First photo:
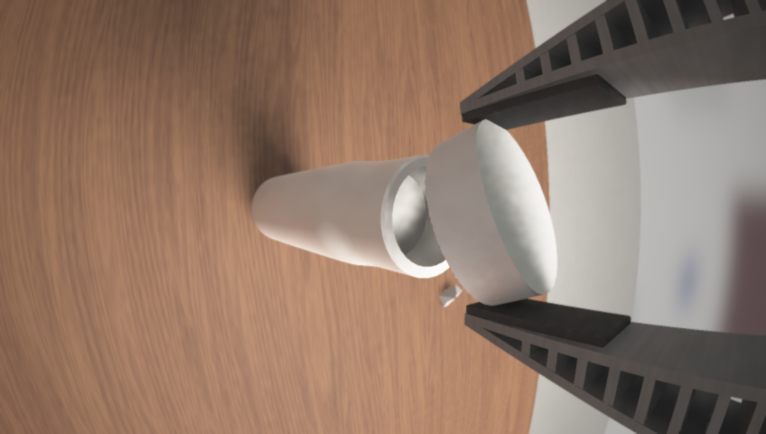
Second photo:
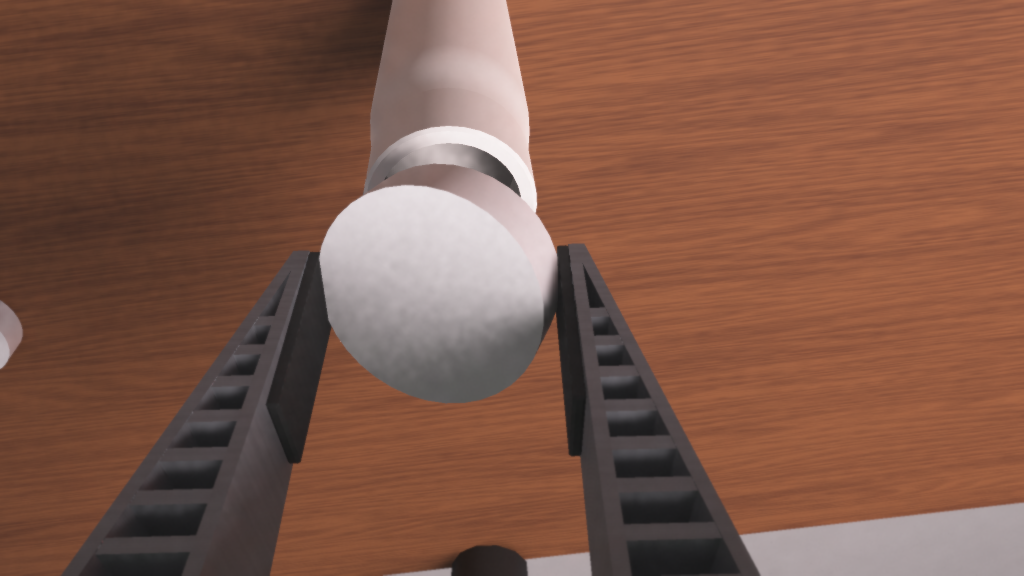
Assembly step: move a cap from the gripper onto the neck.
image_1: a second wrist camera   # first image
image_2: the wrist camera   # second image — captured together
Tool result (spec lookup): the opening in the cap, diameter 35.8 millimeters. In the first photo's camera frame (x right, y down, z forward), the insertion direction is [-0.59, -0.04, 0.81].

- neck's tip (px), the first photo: (432, 216)
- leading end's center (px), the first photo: (477, 220)
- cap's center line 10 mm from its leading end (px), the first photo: (515, 206)
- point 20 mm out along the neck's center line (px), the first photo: (491, 220)
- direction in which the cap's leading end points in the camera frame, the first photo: [-0.70, 0.31, 0.64]
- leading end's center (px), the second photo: (452, 271)
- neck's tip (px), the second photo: (450, 207)
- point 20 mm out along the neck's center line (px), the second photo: (450, 267)
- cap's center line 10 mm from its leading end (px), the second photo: (431, 295)
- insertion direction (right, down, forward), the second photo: [-0.07, -0.62, 0.78]
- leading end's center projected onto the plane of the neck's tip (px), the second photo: (452, 218)
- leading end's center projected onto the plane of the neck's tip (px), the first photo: (426, 217)
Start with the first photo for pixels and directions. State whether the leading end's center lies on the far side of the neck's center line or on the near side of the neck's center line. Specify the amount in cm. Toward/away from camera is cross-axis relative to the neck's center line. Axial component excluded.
near side, 0.24 cm
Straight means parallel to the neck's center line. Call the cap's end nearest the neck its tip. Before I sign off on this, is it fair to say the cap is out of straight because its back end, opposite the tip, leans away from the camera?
Yes
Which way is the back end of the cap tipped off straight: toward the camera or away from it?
The back end is tipped away from the camera.
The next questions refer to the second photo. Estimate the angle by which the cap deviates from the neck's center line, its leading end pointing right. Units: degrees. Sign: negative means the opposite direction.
21
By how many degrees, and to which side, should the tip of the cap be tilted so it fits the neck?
21° to the left
